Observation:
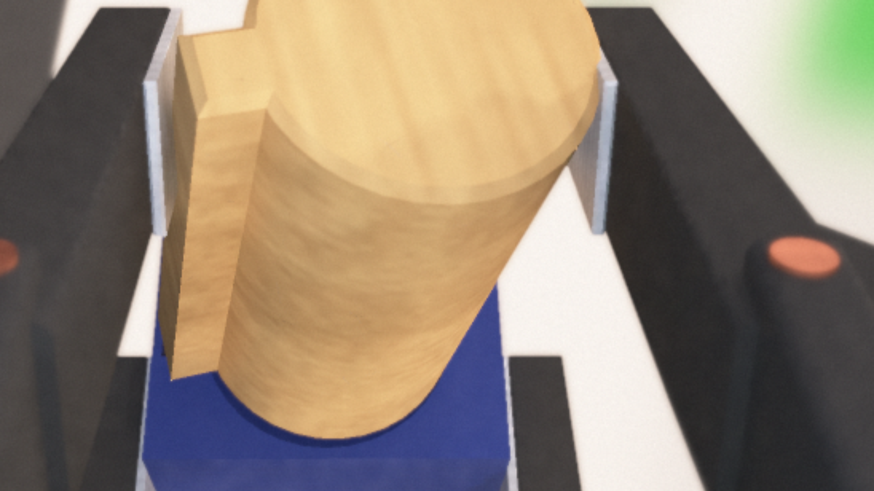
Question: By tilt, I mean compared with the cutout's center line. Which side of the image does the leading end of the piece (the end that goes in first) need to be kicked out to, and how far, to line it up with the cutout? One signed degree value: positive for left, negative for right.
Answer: -9°
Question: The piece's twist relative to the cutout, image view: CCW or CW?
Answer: CCW
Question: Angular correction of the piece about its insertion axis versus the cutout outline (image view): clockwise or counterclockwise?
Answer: clockwise
